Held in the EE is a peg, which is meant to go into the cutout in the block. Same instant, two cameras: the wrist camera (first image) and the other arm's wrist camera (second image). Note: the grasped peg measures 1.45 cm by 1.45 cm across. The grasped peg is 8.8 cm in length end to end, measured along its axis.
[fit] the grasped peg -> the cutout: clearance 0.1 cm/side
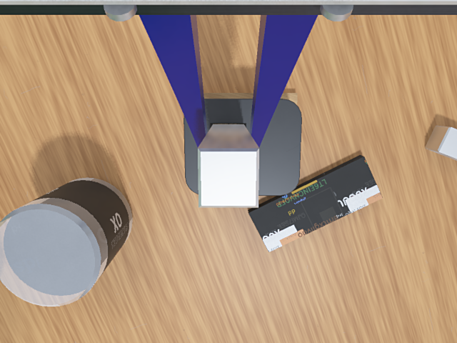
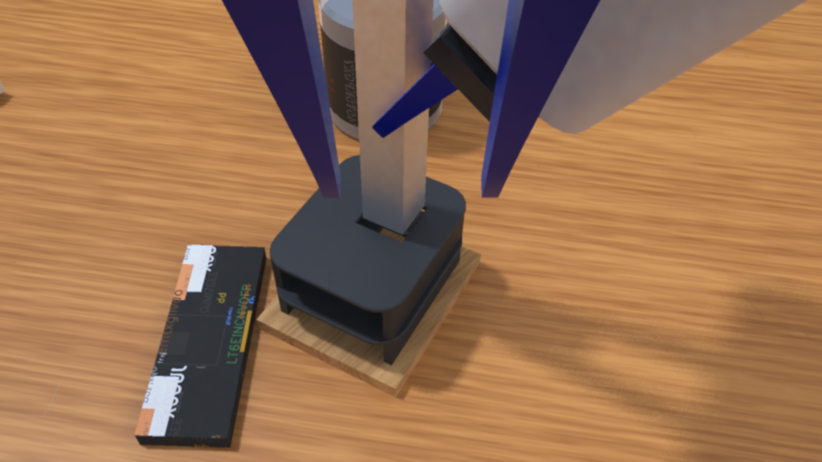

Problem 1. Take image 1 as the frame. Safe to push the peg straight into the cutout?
No. Shift the peg 0.0010 m toward the bottom of the picture. Then guide it straight in.

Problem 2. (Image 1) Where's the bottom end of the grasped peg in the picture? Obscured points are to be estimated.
(228, 139)

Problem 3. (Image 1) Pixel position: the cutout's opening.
(228, 140)

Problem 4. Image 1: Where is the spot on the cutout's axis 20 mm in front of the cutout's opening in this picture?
(228, 146)

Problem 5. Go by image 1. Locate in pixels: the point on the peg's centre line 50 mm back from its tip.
(228, 154)

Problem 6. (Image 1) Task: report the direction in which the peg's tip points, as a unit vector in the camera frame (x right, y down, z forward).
[0.00, -0.19, 0.98]

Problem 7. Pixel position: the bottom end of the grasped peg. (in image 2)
(394, 212)

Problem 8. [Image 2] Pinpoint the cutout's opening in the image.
(391, 214)

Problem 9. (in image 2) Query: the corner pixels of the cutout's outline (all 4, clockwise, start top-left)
(382, 189), (426, 207), (401, 241), (356, 222)

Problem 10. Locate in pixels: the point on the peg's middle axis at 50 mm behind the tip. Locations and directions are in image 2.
(393, 89)

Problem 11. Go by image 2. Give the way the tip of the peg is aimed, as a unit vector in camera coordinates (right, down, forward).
[-0.02, 0.65, 0.76]

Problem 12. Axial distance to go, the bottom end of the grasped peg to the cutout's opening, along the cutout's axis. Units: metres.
0.0016 m

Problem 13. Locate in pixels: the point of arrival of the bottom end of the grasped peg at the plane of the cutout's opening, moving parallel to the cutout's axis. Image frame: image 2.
(394, 216)

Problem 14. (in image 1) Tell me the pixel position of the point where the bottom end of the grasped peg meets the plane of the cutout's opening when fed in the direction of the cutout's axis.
(228, 138)
